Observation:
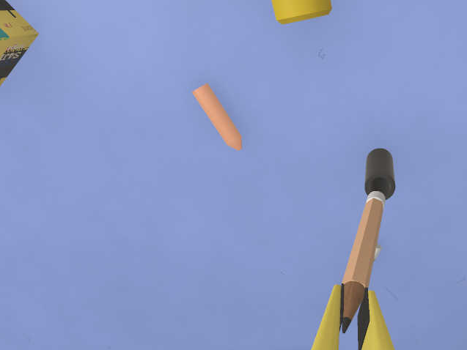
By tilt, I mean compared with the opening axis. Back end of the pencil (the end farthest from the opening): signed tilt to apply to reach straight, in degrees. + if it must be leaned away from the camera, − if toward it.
4°

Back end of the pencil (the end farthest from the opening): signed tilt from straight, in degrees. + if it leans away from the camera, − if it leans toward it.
-4°

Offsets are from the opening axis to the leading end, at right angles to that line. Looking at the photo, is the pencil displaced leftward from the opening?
Yes

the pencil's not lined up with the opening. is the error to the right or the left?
to the left

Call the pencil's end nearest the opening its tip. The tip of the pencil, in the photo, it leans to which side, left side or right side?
right

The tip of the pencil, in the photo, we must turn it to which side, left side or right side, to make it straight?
left

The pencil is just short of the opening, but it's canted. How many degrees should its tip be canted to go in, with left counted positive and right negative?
+5°
